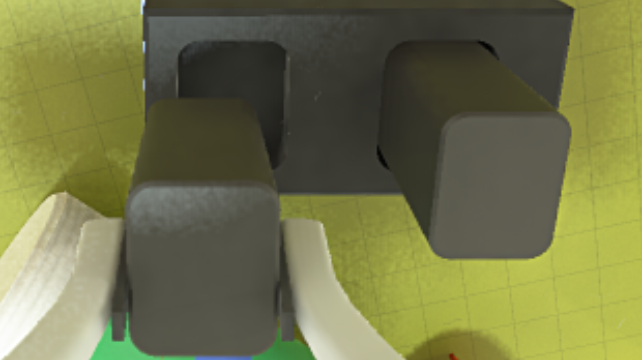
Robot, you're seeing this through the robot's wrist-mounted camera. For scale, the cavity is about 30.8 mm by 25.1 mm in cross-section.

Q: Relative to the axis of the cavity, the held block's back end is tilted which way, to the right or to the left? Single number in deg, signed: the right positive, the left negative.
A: 0

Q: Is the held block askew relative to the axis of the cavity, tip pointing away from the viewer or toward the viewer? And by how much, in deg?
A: 5° away

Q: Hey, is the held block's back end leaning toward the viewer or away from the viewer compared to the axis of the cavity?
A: Toward

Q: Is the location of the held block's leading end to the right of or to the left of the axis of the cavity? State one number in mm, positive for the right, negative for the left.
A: -7.2

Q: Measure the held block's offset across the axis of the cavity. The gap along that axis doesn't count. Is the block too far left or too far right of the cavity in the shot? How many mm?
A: Left, 7.2 mm

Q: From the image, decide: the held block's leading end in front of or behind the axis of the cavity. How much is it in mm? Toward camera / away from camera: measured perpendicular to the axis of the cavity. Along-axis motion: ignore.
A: 6.1 mm behind

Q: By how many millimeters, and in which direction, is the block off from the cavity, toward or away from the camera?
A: 6.1 mm away from the camera
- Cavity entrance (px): (232, 108)
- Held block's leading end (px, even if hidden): (202, 164)
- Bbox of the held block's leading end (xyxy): [150, 100, 253, 225]
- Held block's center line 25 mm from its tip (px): (202, 201)
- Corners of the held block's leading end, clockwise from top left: (150, 101), (253, 100), (251, 225), (152, 225)
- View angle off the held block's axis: 16°
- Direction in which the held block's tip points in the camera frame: [0.00, -0.33, 0.94]
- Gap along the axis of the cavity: 17.8 mm
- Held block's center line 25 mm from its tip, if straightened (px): (202, 213)
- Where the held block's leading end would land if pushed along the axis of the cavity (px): (202, 136)
